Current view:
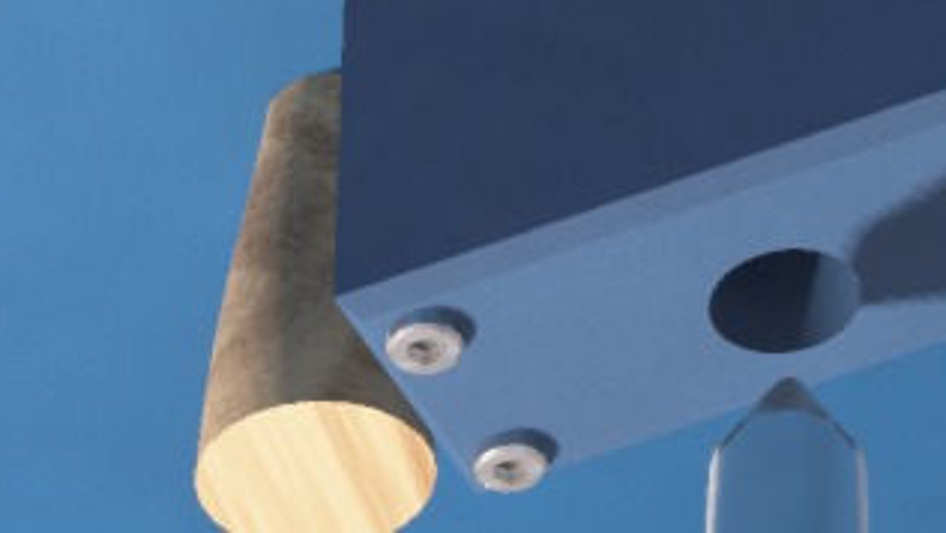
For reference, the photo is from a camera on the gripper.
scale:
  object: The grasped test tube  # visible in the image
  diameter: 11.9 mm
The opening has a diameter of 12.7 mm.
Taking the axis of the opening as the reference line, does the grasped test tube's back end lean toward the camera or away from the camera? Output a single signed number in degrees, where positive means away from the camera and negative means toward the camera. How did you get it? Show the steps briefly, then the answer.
Leading end at (789, 393)
10 mm back along its center line: (788, 471)
If it were straight, that would be at (804, 498)
The difference has a component of 24.1 px toward the camera
At about 8.16 px/mm, that's 24.1 / 8.16 = 3.0 mm
Its back end leans asin(3.0 / 10) = 17° that way, so its leading end points away from the camera
=> -17

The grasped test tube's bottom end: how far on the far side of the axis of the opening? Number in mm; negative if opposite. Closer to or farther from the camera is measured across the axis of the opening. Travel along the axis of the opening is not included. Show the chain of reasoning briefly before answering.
Leading end at (789, 393), opening at (785, 302)
Gap along the axis ≈ 8.4 mm
Pushed straight in, it lands at (777, 311)
Its miss has a component of 8.3 px away from the camera
Scale that way ≈ 8.08 px/mm
Offset = 8.3 / 8.08 = 1.0 mm
=> 1.0

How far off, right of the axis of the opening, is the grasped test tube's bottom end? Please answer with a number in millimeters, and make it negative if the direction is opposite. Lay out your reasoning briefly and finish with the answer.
Leading end at (789, 393), opening at (785, 302)
Gap along the axis ≈ 8.4 mm
Pushed straight in, it lands at (777, 311)
Its miss has a component of 9.4 px left
Scale that way ≈ 12.22 px/mm
Offset = 9.4 / 12.22 = 0.8 mm
=> -0.8

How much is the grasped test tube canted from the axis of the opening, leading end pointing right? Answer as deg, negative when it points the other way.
5

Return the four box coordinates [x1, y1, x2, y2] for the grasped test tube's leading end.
[770, 377, 808, 409]

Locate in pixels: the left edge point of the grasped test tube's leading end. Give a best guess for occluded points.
(770, 395)

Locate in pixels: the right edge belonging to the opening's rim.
(861, 289)

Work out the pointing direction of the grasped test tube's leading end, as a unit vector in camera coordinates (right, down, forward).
[-0.01, -0.34, 0.94]

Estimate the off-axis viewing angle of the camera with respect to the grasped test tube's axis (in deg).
35°
